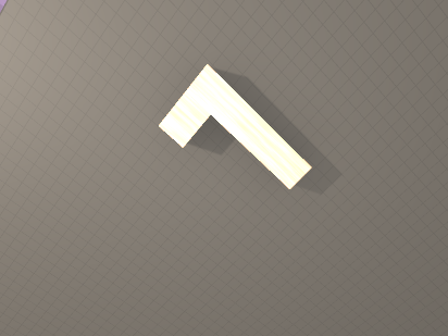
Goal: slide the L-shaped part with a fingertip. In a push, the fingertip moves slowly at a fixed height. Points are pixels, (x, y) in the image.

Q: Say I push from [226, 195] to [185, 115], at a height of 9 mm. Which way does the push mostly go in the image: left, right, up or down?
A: up

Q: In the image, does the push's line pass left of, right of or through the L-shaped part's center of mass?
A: Left of it

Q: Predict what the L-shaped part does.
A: It slides, and turns clockwise by about 25° (seen from above).
